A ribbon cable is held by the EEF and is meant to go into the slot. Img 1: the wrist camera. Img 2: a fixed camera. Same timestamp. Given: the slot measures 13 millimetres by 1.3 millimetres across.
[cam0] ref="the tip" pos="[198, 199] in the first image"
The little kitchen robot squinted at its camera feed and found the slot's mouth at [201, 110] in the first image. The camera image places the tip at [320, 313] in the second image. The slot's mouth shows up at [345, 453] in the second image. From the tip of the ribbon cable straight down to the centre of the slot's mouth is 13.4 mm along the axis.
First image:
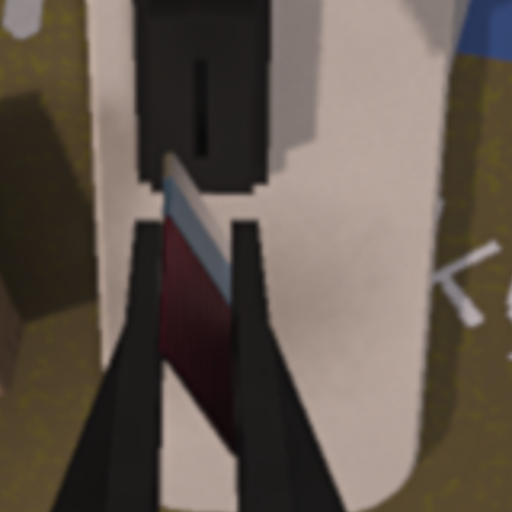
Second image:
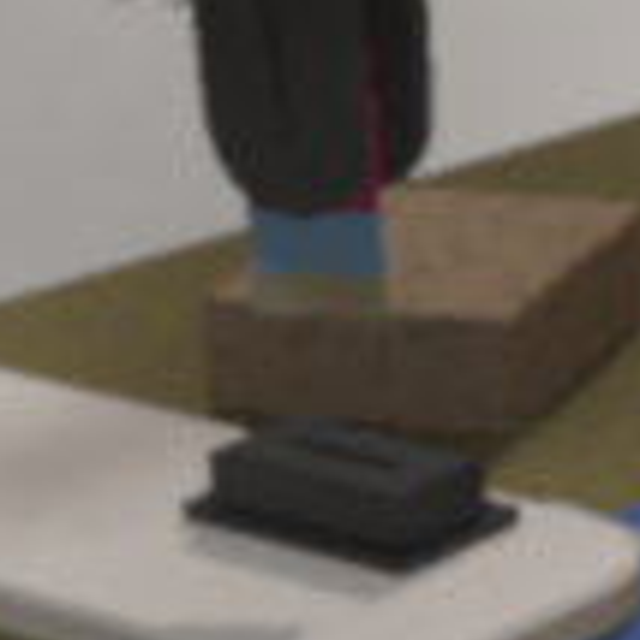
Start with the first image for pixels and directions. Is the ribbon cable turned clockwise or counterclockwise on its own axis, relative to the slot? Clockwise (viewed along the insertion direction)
counterclockwise
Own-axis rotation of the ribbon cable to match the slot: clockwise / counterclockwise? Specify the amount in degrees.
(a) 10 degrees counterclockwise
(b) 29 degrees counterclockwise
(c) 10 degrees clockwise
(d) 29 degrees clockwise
d
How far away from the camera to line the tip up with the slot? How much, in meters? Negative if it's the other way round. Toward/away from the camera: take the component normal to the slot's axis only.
-0.002
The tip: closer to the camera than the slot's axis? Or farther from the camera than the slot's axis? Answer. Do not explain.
farther
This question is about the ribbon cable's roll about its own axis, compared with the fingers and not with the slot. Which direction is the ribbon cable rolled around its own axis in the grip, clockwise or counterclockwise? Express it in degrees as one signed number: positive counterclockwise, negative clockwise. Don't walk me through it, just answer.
29
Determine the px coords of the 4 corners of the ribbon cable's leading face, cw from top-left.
[165, 155], [172, 152], [230, 242], [223, 245]
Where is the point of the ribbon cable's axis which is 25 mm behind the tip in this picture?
[197, 385]
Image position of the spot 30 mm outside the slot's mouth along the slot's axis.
[197, 299]
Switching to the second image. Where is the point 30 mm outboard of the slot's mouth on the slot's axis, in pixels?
[321, 145]
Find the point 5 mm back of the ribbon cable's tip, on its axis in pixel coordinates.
[317, 262]
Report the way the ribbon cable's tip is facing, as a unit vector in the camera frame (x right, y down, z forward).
[0.06, 0.96, 0.28]
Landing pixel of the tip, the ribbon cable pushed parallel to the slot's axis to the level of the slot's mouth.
[331, 449]
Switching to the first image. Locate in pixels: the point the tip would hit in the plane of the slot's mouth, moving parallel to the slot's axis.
[200, 124]
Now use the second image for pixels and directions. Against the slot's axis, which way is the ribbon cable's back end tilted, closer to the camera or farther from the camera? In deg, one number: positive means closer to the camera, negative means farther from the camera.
2
